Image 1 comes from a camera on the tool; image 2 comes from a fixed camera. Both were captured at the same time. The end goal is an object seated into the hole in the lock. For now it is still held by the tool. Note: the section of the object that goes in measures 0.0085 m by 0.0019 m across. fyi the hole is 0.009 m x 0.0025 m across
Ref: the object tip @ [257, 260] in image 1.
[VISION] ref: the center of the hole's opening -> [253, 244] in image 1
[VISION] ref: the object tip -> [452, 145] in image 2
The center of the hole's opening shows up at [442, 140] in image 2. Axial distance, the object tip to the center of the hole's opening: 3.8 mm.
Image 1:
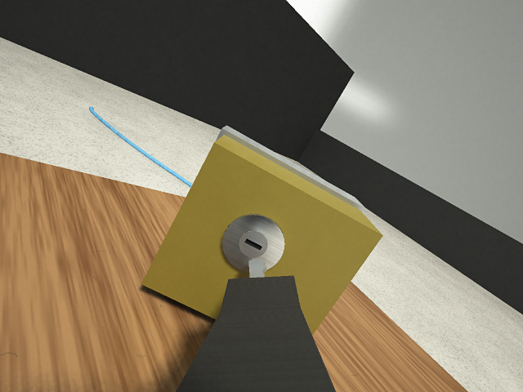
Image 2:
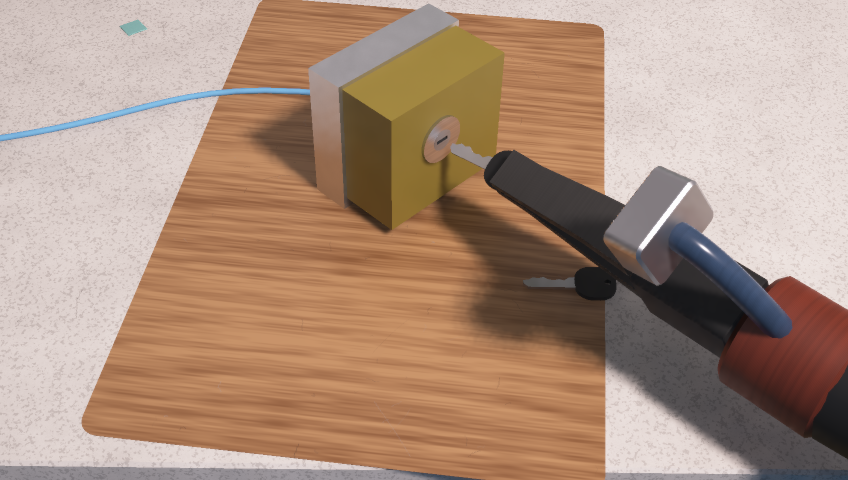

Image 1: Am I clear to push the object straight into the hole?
No. Tilt the object's tail end 3 degrees left and 7 degrees farther from the camera, pivoting on its tip. Turn it 33 degrees clockwise, as seen from its tail end. Move the object 2.2 mm left and 6.6 mm closer to the camera. Then push it straight in.
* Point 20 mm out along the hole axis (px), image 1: [252, 262]
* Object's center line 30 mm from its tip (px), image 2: [488, 163]
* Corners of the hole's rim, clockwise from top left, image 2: [437, 141], [447, 135], [447, 138], [437, 144]
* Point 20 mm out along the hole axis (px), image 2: [466, 155]
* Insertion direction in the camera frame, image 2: [-0.71, -0.50, 0.49]
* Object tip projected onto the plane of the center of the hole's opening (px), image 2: [447, 142]
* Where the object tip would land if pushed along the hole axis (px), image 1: [257, 256]

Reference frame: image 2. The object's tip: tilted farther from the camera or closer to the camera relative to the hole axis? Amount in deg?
Farther, 6 degrees

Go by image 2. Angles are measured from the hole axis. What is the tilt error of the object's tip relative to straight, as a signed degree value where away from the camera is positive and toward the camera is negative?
+6°
